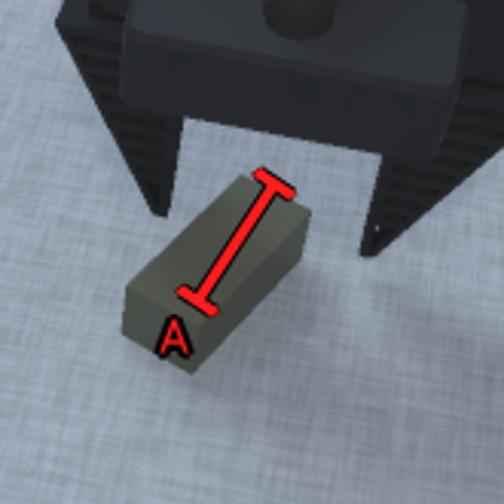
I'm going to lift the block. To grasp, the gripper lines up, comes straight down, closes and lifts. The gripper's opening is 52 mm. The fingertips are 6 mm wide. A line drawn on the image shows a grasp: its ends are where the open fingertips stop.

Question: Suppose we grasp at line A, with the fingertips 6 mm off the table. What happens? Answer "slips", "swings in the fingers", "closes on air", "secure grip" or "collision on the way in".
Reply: collision on the way in
